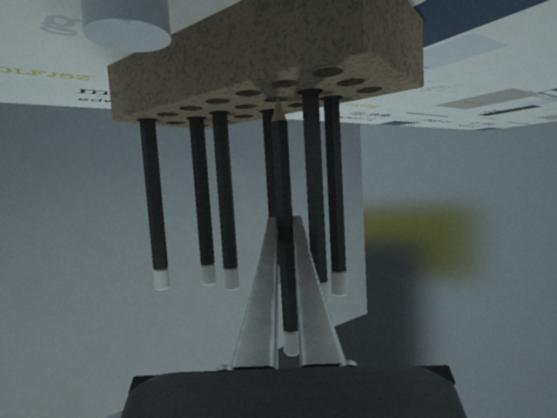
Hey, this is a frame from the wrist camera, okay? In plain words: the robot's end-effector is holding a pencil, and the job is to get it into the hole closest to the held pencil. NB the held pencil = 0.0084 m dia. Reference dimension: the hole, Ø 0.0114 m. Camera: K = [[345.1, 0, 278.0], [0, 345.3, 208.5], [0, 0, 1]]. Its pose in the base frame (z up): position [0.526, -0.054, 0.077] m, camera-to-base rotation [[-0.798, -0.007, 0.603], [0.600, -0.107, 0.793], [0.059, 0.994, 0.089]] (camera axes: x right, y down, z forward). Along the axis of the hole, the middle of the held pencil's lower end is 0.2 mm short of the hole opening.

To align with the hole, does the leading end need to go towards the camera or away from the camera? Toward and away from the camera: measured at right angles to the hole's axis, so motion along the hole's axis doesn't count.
away
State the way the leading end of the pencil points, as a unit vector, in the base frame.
[0.00, 0.00, -1.00]
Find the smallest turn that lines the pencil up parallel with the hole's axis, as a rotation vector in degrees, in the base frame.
[0, 0, 0]
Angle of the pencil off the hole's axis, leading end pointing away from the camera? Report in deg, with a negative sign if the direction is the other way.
0
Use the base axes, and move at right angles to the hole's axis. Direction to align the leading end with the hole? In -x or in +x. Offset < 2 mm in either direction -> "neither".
+x
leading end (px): [277, 98]
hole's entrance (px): [275, 99]
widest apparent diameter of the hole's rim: 24 px
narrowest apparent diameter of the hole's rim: 5 px
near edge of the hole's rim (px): [275, 96]
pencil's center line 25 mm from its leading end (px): [281, 153]
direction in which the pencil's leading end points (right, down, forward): [-0.06, -0.99, -0.09]
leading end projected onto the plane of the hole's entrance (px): [277, 97]
